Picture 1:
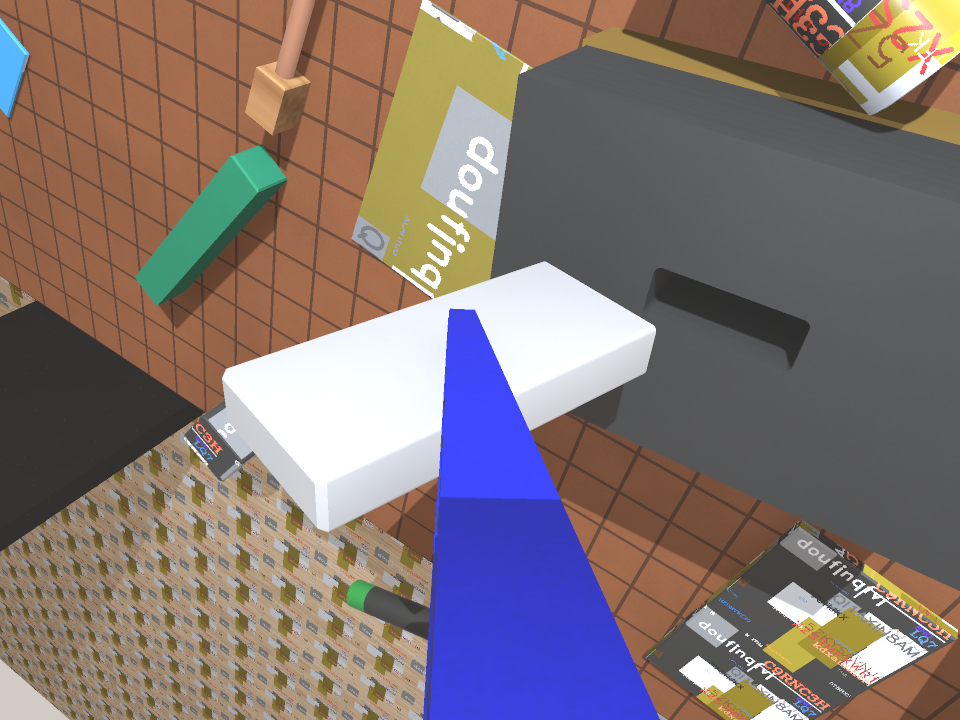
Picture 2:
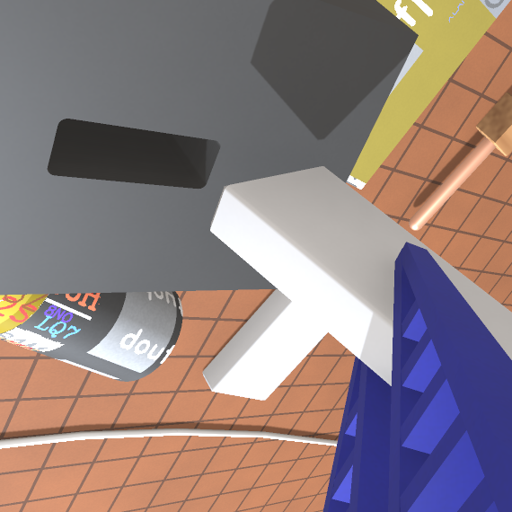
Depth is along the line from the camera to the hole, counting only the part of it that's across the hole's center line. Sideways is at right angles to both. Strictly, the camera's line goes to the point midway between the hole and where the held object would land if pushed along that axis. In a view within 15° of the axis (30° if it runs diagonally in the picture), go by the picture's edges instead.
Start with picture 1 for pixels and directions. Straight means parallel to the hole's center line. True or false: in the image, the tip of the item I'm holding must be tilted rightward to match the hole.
False

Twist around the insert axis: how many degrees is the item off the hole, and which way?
3°, counterclockwise

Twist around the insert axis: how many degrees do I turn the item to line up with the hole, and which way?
3°, clockwise

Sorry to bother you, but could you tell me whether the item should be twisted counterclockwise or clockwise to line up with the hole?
Clockwise

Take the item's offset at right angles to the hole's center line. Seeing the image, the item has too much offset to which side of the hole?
The left

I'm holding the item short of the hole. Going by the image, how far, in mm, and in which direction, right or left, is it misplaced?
20.3 mm, left
